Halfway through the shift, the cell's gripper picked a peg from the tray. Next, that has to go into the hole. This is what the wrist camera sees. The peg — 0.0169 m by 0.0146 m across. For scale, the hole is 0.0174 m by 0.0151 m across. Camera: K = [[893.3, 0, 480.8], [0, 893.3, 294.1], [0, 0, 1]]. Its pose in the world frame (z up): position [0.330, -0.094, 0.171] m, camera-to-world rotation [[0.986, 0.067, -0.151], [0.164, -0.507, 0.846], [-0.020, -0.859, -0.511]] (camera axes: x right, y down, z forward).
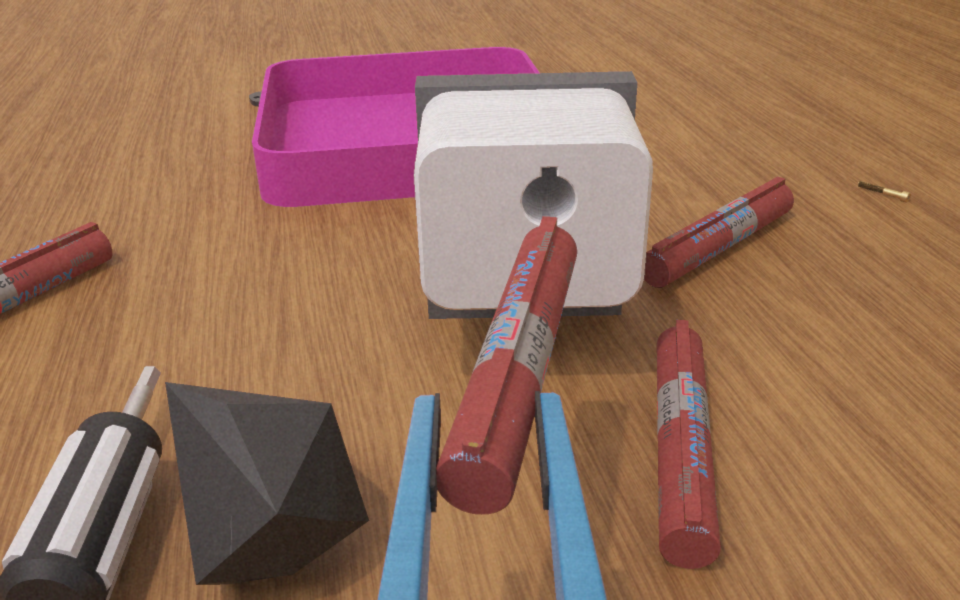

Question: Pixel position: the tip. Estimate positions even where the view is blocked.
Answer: [549, 249]
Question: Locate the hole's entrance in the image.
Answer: [548, 200]
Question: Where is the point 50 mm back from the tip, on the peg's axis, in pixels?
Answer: [514, 359]
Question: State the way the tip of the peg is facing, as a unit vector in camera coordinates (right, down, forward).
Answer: [0.22, -0.51, 0.83]
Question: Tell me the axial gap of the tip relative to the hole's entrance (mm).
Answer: 23.0 mm
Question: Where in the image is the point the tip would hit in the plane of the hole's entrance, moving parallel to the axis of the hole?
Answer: [543, 211]
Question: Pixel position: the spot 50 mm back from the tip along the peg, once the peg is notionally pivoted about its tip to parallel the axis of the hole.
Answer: [566, 359]
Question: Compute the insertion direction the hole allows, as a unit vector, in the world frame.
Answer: [-0.17, 0.99, 0.00]
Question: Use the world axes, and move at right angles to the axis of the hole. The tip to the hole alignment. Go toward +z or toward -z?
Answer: +z
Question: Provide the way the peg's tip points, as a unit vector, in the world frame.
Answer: [0.05, 1.00, 0.01]
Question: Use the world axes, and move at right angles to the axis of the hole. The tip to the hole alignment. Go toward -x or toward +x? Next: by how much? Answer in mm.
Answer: +x, 1.4 mm
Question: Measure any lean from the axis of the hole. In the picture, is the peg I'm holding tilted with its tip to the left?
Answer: No
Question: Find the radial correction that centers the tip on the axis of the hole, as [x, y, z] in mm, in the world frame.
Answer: [1.4, 0.2, 3.1]
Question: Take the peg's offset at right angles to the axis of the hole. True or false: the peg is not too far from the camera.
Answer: False
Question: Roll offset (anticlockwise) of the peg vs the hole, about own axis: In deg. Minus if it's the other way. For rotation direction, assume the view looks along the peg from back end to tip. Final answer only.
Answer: 0
